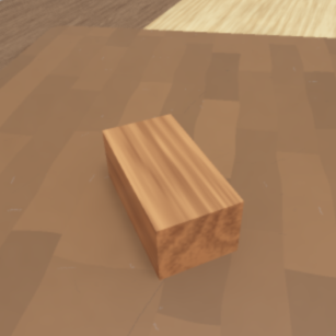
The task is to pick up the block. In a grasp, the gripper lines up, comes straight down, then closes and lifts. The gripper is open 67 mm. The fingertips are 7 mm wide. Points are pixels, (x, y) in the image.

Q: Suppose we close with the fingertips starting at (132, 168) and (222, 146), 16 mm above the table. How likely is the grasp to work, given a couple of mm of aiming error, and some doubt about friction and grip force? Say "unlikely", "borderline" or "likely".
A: unlikely
